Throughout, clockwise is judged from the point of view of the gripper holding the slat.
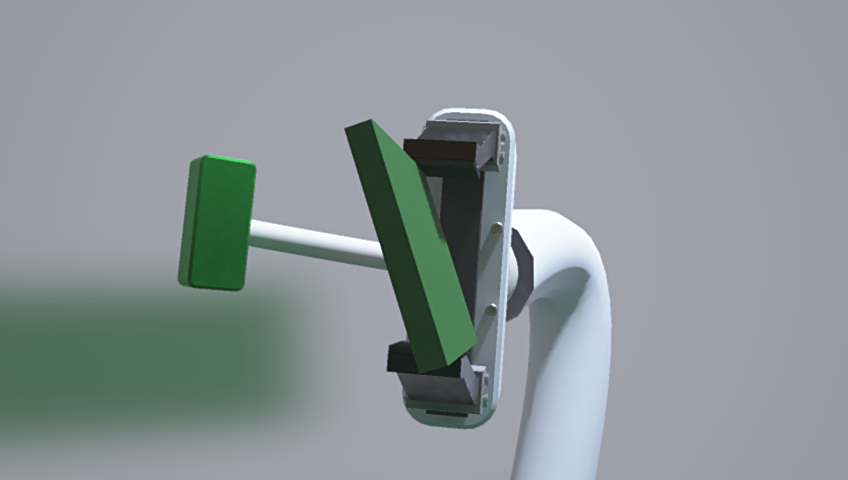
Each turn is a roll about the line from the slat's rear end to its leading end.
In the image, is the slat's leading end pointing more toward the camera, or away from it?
toward

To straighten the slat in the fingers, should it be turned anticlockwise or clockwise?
anticlockwise

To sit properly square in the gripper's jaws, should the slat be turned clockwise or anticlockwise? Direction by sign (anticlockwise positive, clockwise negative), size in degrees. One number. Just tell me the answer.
+21.6
